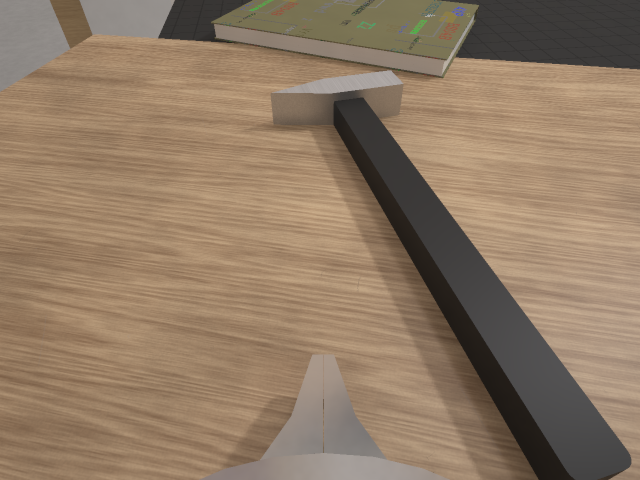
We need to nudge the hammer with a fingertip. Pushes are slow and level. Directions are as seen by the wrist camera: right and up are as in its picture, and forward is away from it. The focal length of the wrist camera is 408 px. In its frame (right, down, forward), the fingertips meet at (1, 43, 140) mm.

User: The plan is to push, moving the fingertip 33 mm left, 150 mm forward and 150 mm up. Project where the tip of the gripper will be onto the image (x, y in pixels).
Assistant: (274, 89)

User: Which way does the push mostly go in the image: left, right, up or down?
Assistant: up

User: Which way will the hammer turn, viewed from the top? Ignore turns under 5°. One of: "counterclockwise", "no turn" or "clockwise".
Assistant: clockwise

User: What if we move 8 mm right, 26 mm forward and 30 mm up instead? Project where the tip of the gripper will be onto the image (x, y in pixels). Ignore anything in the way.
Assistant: (341, 273)

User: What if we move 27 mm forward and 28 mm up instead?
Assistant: (322, 277)

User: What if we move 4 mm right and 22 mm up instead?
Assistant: (334, 300)
